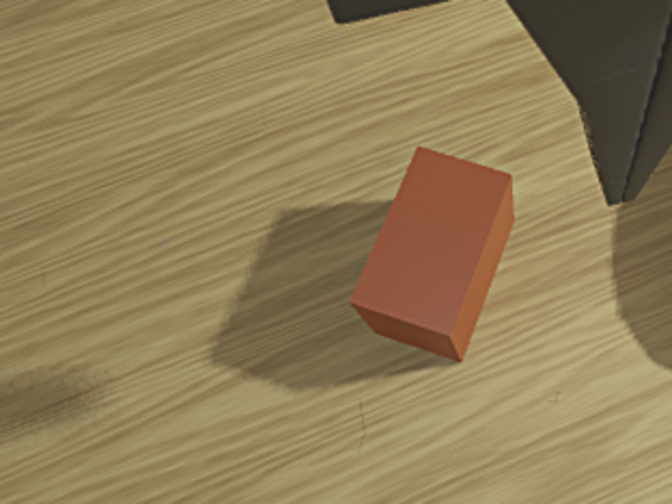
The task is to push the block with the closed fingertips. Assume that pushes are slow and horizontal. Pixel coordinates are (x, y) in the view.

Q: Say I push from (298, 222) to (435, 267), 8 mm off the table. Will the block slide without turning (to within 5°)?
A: Yes
